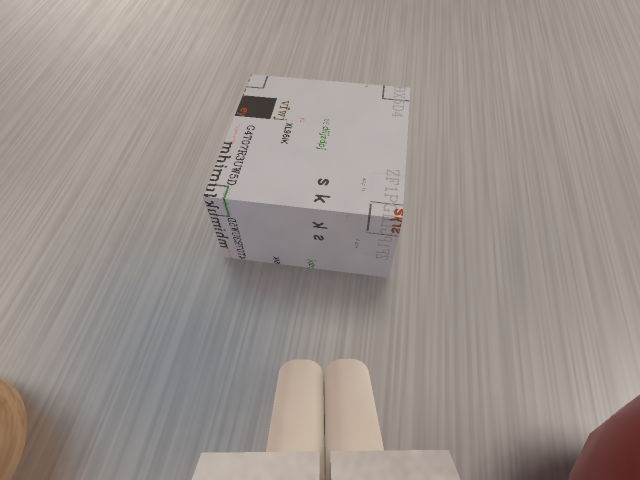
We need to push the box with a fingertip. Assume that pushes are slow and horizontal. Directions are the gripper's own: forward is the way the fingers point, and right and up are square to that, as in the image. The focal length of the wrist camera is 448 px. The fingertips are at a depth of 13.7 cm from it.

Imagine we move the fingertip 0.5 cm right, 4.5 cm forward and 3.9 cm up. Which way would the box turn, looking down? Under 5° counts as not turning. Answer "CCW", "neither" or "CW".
CCW

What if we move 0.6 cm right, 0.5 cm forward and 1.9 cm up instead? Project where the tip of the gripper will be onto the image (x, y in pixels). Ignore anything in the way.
(343, 309)

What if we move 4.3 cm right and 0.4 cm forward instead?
(462, 364)
